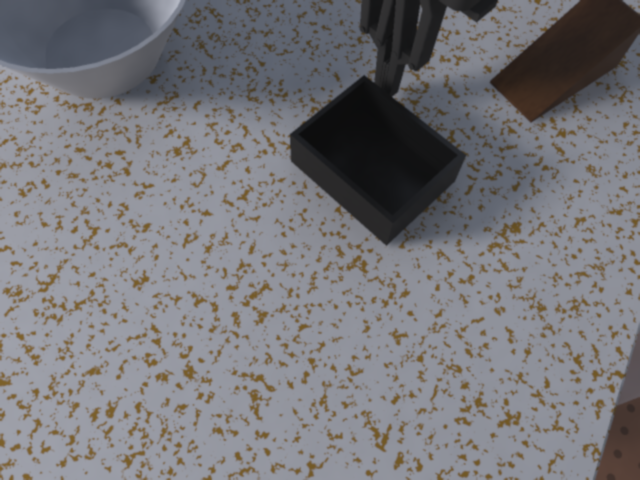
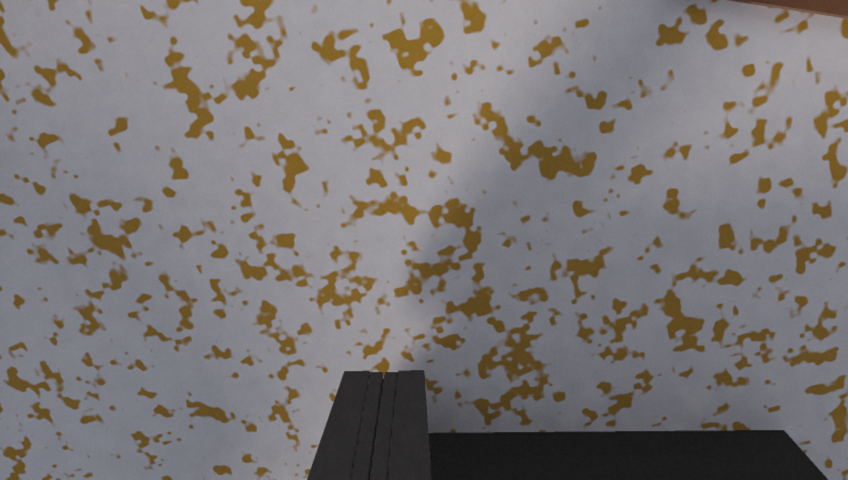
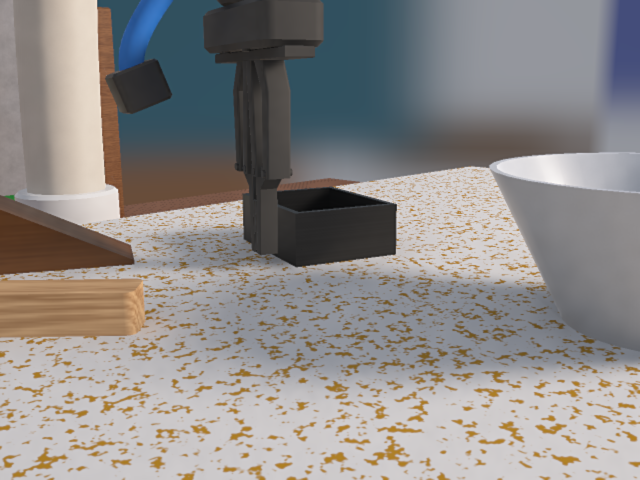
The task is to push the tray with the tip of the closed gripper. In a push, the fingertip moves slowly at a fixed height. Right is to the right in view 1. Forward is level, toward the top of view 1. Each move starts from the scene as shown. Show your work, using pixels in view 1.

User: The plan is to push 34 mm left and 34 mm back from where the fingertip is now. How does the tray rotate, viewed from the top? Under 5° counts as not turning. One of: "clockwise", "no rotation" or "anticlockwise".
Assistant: Center of mass: (374, 161)
Path: (385, 90) to (341, 126)
Looking along the push, its line passes 38 mm right of the center of mass.
Pushing on the right turns it counterclockwise.
Answer: anticlockwise

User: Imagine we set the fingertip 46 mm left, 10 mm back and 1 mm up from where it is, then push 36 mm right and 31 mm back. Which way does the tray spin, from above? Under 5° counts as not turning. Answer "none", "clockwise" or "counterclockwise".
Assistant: Center of mass: (374, 161)
Path: (325, 99) to (375, 134)
Looking along the push, its line passes 20 mm left of the center of mass.
Pushing on the left turns it clockwise.
Answer: clockwise
